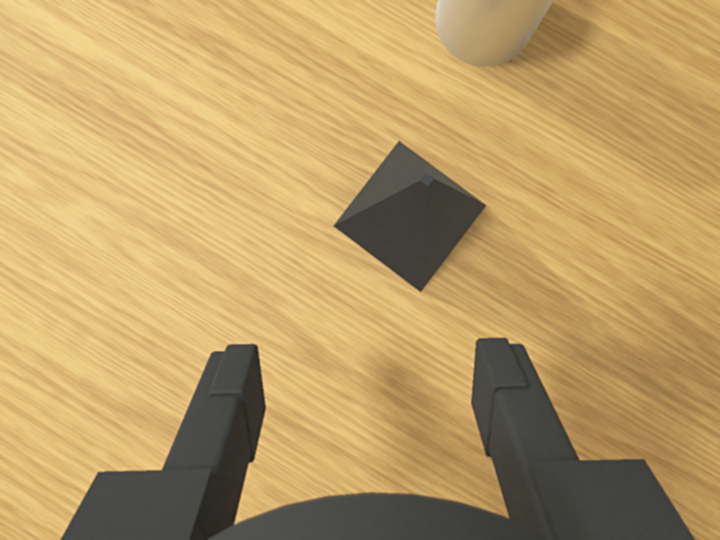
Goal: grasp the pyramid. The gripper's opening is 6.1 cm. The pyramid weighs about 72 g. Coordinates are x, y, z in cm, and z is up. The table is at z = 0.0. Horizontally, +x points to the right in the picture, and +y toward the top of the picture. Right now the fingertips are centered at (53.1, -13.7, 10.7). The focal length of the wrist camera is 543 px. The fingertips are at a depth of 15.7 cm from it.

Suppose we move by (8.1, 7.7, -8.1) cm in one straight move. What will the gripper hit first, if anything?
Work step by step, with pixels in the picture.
Path of the gripper's tip: (367, 375) to (547, 177)
Height above the table: 10.7 cm to 2.6 cm
After 8.8 cm, a finger hits the pyramid at (420, 206).
Answer: The pyramid
